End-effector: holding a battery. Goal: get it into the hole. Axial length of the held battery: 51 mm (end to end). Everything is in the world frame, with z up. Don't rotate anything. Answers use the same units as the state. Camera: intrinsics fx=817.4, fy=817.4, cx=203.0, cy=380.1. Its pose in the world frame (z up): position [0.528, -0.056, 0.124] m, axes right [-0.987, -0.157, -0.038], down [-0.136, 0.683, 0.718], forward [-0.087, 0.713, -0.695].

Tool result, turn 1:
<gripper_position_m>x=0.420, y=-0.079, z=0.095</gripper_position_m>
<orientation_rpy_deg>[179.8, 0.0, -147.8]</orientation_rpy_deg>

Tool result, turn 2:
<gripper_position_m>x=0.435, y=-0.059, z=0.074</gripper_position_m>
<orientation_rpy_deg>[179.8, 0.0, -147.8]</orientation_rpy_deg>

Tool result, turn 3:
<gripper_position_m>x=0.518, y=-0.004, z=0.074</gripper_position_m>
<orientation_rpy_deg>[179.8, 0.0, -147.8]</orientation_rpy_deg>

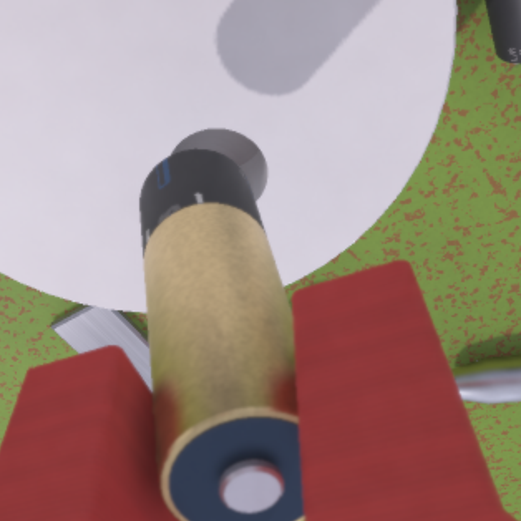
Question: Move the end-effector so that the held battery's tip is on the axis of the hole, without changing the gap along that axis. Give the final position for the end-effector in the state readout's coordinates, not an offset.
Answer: x=0.515, y=0.002, z=0.074
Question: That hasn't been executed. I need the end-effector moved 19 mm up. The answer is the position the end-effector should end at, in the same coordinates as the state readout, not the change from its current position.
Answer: x=0.518, y=-0.004, z=0.093
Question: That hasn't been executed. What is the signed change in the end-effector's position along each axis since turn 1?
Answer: x=0.098, y=0.075, z=-0.021
